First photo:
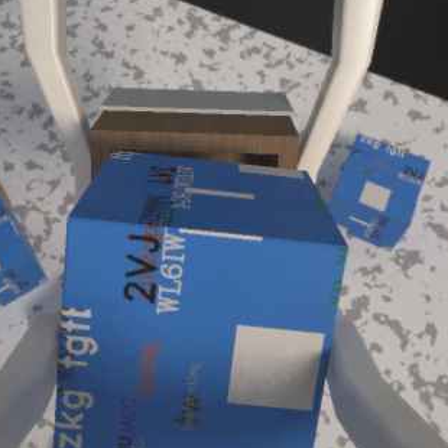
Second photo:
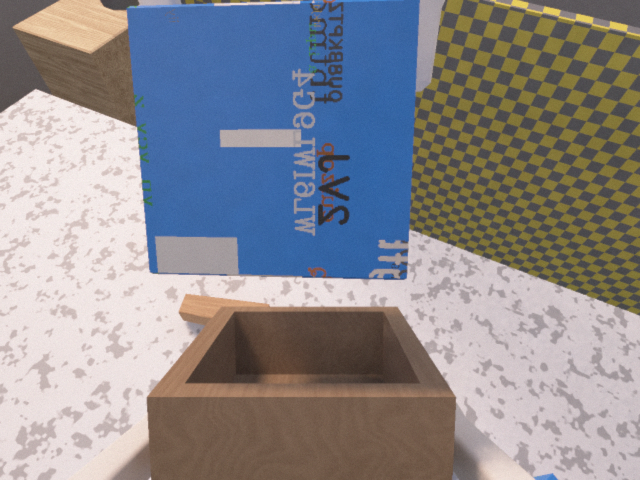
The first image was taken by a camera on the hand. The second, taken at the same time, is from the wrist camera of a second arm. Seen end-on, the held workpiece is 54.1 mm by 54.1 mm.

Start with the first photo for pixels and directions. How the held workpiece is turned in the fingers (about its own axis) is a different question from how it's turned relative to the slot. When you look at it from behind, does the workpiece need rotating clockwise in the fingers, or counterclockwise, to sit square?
counterclockwise
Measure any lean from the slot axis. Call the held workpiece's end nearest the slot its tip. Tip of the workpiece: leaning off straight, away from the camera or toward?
Away
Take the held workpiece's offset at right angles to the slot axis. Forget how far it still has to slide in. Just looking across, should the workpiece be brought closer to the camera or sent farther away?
farther away
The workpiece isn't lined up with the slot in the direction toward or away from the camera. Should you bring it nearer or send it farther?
Farther
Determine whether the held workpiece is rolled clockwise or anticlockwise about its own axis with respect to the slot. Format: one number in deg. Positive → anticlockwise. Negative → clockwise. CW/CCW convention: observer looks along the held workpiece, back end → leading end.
-5
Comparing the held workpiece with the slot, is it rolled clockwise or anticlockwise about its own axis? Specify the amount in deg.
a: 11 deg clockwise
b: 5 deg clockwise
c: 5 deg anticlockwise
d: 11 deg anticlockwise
b
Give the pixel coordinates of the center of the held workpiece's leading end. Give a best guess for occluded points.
[200, 250]
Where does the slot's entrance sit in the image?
[192, 228]
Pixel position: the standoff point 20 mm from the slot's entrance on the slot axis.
[190, 257]
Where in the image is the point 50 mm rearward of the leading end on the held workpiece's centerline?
[194, 351]
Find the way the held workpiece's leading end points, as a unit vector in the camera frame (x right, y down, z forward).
[0.00, -0.21, 0.98]
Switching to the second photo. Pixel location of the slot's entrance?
[306, 339]
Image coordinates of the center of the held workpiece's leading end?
[293, 248]
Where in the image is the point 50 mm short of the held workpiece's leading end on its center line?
[291, 52]
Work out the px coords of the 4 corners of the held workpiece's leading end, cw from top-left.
[153, 274], [228, 230], [384, 232], [403, 280]
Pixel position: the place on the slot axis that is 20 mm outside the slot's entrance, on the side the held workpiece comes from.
[306, 274]
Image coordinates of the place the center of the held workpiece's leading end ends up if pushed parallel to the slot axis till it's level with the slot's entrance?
[294, 349]
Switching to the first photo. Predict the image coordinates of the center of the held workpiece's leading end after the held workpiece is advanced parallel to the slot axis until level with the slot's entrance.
[202, 209]
